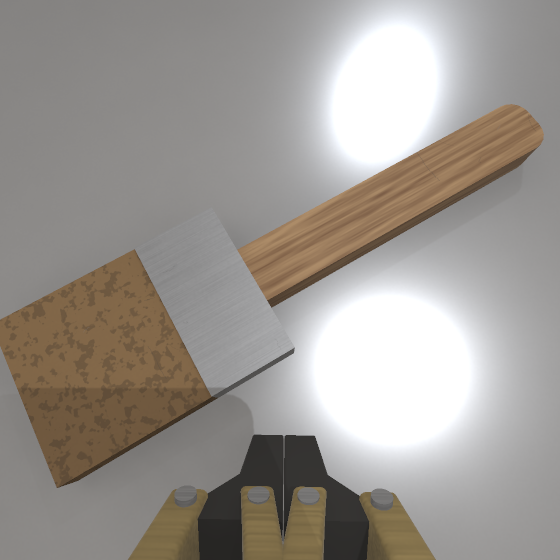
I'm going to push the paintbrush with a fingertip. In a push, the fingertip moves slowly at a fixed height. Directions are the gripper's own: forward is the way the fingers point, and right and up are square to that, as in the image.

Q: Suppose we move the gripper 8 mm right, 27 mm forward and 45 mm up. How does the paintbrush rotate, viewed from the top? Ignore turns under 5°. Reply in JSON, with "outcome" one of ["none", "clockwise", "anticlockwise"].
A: {"outcome": "anticlockwise"}

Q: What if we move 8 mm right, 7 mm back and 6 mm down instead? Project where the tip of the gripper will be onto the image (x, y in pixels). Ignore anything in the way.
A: [315, 503]
